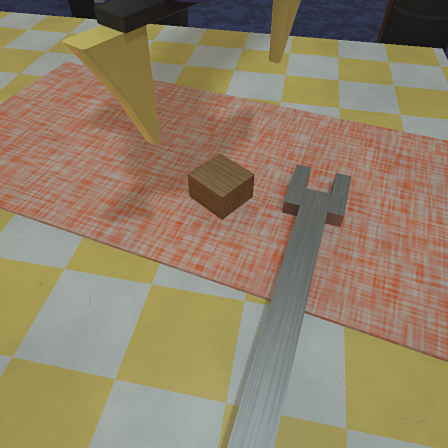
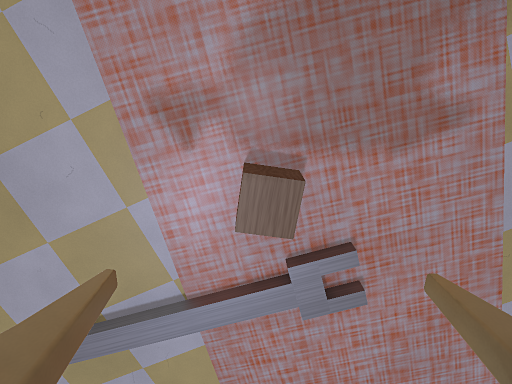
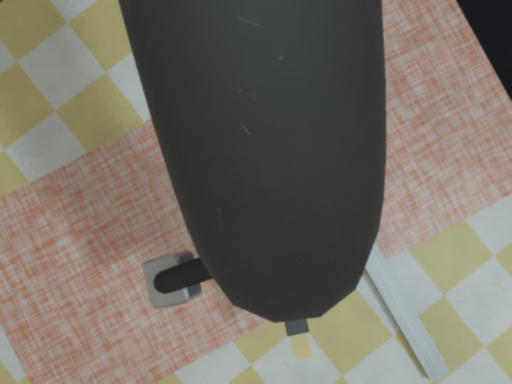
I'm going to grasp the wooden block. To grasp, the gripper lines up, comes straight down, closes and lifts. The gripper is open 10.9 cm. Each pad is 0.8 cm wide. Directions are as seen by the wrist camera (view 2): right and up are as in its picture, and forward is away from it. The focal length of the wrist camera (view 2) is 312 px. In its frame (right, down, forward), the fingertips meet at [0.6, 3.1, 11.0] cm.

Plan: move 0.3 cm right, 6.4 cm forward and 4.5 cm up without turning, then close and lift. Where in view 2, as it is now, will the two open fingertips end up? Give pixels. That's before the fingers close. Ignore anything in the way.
[173, 163] and [368, 168]

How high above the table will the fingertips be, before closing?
0.8 cm

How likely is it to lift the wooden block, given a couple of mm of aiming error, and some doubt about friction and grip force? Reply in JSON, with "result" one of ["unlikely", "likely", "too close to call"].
{"result": "too close to call"}

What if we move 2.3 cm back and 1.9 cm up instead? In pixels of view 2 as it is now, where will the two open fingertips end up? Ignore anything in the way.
[79, 231] and [468, 237]

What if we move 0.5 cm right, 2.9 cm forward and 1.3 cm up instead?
[157, 230] and [401, 234]
